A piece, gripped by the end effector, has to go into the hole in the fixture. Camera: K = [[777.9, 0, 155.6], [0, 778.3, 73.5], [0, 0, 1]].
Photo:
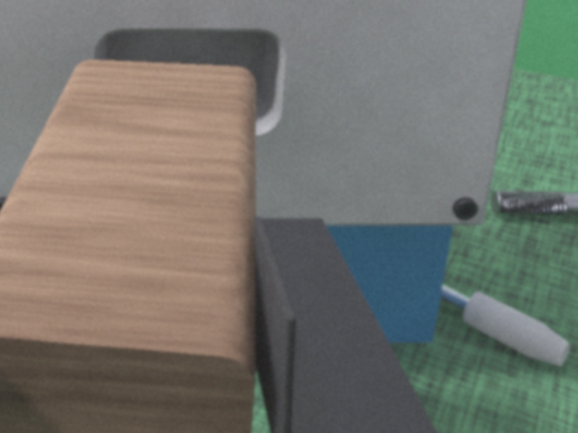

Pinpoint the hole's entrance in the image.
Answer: (189, 83)

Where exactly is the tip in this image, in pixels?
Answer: (163, 110)

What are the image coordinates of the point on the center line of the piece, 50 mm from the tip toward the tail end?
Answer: (118, 296)

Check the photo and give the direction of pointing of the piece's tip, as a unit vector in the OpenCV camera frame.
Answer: [0.12, -0.41, 0.90]

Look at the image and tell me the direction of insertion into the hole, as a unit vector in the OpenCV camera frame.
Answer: [0.00, -0.39, 0.92]

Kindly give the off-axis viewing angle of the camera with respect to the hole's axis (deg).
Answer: 24 degrees

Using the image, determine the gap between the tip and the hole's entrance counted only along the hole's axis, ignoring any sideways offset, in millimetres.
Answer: 13 mm

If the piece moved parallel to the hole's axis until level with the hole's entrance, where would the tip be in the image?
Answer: (162, 82)

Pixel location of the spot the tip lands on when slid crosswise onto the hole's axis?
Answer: (192, 112)

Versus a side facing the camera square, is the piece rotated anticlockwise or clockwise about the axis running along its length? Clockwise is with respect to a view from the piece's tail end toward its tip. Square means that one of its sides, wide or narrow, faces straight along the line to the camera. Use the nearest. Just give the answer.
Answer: anticlockwise

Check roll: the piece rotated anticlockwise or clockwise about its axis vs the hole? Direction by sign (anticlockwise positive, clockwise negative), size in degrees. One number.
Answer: 0

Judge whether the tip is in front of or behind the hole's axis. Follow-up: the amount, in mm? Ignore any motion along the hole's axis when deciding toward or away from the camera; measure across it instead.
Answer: in front, 1 mm

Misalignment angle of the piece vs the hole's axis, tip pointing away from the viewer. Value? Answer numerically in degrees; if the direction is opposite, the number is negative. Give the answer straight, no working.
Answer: -1
